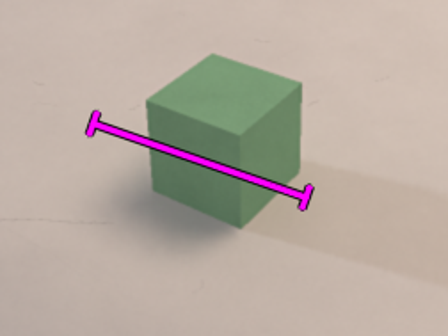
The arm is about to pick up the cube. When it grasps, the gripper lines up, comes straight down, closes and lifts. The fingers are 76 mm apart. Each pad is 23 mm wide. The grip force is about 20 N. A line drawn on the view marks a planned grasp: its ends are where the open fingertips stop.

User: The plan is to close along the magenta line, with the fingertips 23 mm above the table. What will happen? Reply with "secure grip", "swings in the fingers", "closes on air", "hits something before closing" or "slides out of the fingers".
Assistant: secure grip
